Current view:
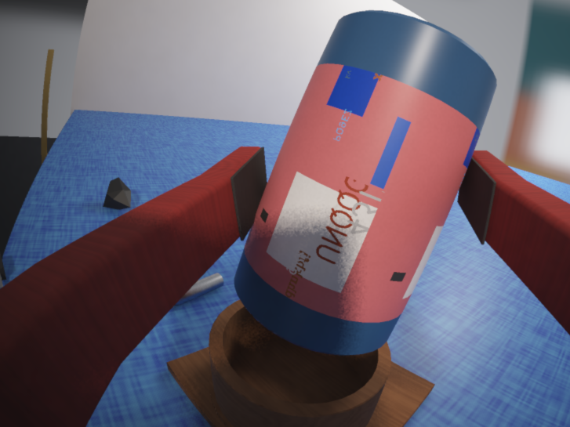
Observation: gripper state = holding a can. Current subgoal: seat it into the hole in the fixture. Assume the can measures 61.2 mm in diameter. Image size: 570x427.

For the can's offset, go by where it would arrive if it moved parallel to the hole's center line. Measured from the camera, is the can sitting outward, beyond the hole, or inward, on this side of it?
Outward

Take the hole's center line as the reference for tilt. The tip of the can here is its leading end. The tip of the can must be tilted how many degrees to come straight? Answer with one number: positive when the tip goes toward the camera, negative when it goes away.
-9°

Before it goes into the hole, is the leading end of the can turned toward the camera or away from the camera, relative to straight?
toward

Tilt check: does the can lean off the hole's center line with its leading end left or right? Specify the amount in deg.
12° left

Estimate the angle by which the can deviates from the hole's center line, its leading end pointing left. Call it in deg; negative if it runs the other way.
+12

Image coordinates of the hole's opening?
(301, 341)

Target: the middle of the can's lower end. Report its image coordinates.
(312, 305)

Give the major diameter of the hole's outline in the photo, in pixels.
157

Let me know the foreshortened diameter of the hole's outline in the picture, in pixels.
105

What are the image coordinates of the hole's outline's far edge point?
(308, 298)

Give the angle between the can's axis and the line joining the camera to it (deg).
62

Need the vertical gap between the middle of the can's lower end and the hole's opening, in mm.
19

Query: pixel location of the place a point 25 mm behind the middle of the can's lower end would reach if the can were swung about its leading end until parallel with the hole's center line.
(321, 248)

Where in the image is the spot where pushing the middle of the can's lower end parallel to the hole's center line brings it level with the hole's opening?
(306, 339)

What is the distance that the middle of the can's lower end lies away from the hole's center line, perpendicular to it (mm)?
3
